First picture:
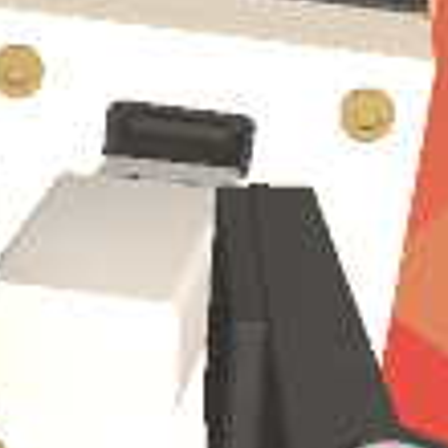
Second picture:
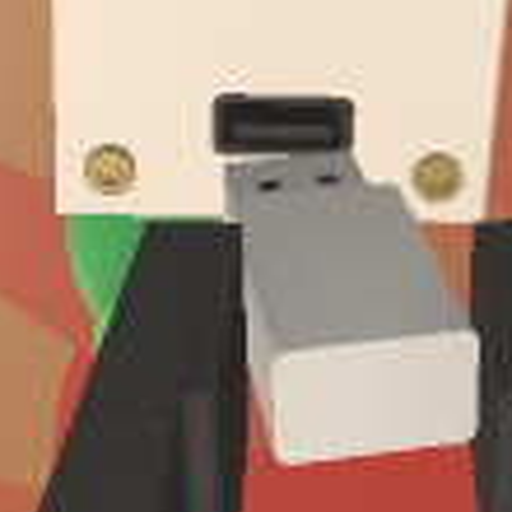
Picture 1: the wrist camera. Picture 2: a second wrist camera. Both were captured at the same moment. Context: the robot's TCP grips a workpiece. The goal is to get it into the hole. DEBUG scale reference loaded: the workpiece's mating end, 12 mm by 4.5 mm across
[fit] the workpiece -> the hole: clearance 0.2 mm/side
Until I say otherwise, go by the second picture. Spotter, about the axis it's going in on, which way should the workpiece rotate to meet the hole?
Clockwise

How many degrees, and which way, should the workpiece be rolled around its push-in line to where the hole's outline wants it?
4° clockwise.

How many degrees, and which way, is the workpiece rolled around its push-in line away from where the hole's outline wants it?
4° counterclockwise.

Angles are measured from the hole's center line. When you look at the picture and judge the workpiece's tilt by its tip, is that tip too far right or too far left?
The tip is too far left.

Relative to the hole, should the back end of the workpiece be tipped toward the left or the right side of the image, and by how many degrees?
Toward the left side, 8 degrees
